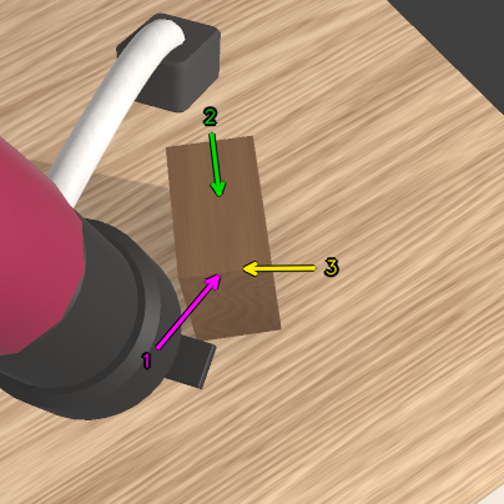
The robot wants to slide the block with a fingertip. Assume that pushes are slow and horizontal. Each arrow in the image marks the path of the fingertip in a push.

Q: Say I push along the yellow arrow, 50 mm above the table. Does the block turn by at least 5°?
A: Yes
